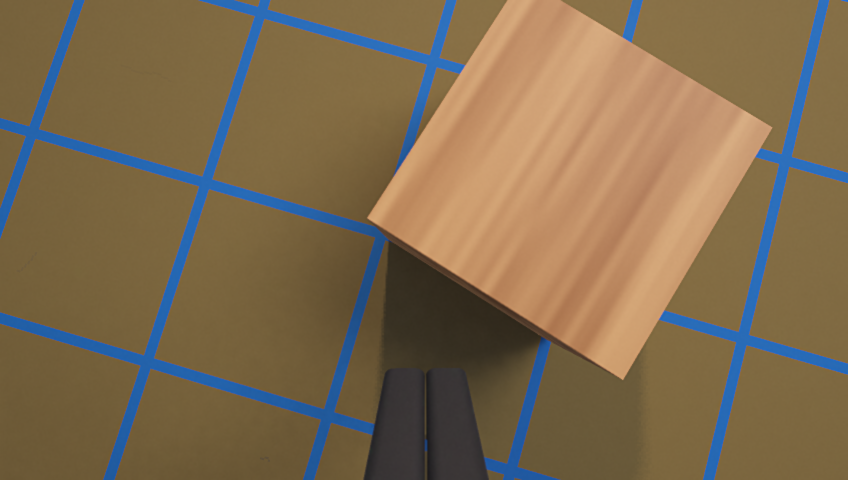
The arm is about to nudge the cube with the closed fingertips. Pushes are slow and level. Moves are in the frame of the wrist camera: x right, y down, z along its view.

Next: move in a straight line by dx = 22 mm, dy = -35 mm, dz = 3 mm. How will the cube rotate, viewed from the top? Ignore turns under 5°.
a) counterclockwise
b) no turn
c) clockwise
b

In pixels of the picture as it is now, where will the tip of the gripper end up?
[527, 232]

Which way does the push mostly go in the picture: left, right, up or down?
up

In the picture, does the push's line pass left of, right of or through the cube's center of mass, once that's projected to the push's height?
Through it

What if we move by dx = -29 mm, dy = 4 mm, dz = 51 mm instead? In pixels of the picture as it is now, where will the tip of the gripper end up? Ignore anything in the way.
[333, 358]

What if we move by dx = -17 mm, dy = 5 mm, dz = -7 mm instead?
[338, 435]

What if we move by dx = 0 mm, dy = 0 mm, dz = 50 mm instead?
[424, 347]

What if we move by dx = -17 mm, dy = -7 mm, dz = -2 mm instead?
[341, 368]
